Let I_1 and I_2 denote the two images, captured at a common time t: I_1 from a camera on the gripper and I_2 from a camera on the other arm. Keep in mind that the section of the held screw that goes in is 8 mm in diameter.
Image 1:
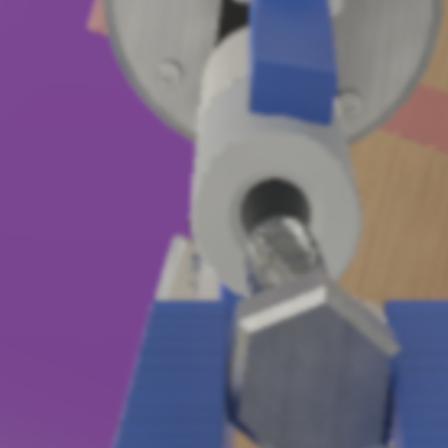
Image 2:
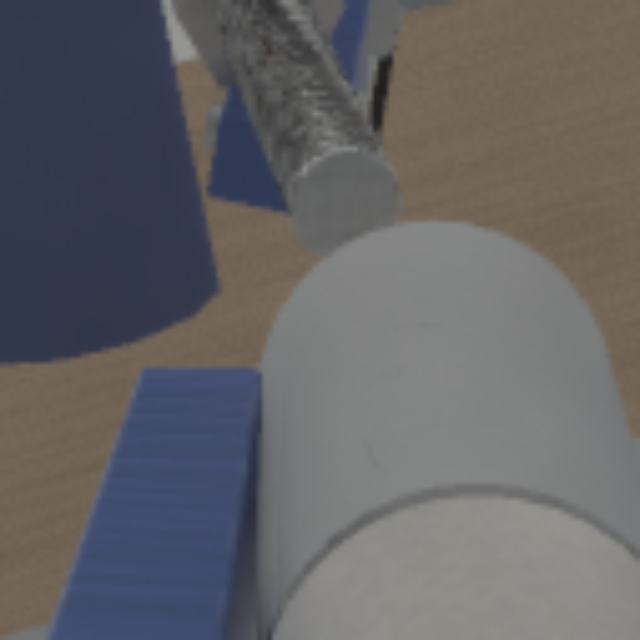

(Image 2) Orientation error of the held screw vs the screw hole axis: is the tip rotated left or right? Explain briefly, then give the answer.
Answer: Tip at (345, 205)
30 mm back along its center line: (281, 58)
If it were straight, that would be at (333, 53)
The difference has a component of 51.9 px left
At about 12.64 px/mm, that's 51.9 / 12.64 = 4.1 mm
Its tail end leans asin(4.1 / 30) = 8° that way, so its tip points right
Answer: right
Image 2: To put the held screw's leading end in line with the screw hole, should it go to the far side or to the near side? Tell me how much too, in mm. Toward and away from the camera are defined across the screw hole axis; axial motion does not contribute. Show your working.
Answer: Image 2: tip at (345, 205), screw hole at (434, 393)
Image 1: tip at (281, 255), screw hole at (275, 217)
Let g be the gap along the axis, d the offset away from image 2's camera, and s the offset to the right in image 2
s ≈ -4.2 mm
In image 2 it looks 12.2 mm out along the axis: 0.43 g - 0.9 d - 0.03 s = 12.2
In image 1 it looks 0.4 mm across the axis (right is positive): 0.96 d - 0.29 s = 0.4
Solving: g = 26.3 mm, d = -0.9 mm
Answer: far side, 0.9 mm
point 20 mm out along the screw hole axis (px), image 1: (279, 276)
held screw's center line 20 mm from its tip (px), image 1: (292, 299)
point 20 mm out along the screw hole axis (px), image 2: (414, 249)
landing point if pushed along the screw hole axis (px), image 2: (360, 385)
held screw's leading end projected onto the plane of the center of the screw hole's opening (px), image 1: (276, 181)
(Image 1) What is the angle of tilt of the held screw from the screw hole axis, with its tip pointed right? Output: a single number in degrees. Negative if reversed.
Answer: -2
